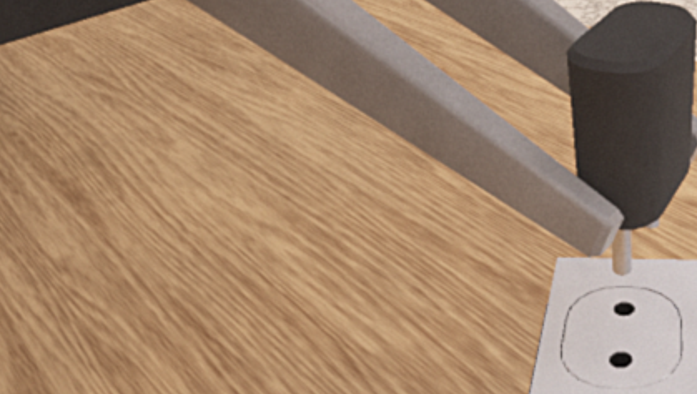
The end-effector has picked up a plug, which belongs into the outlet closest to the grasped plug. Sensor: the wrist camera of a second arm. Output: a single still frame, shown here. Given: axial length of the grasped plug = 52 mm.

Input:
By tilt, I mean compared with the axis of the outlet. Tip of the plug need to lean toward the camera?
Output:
Yes
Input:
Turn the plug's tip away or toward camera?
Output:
toward
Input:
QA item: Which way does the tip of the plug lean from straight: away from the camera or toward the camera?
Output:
The tip leans 2° away from the camera.
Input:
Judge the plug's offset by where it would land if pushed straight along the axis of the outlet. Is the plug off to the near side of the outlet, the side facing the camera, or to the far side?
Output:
far
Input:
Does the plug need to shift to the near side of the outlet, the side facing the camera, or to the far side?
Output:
near
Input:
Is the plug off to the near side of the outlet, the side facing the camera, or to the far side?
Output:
far
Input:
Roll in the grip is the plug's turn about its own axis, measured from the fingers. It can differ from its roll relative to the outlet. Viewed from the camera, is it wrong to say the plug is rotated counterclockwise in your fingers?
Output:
No
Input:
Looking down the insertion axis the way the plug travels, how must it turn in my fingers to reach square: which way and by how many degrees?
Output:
Clockwise, 9 degrees
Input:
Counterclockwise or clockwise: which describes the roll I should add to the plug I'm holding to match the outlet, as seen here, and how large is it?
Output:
Counterclockwise, 20°.
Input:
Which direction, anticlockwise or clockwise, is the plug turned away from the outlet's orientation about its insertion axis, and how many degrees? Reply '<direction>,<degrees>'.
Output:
clockwise,20
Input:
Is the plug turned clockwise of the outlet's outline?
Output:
Yes.
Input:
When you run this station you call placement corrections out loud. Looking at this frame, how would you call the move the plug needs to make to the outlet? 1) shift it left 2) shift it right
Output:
1
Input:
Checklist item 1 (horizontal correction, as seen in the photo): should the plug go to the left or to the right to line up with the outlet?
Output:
Left
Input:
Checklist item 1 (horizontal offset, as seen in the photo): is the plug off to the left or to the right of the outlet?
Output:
Right
